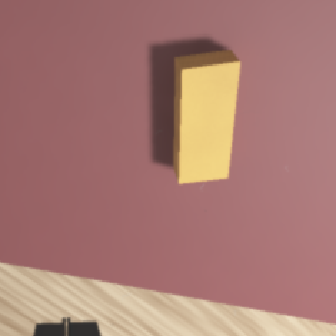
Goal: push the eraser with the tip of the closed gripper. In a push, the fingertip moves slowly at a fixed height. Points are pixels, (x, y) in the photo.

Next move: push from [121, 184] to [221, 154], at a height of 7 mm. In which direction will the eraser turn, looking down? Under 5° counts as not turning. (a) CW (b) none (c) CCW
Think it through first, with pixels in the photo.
In the photo, it goes mostly right.
The center of mass is at [203, 121].
The push's line passes below the center of mass.
Pushing right, below the center of mass, turns it counterclockwise.
Answer: c
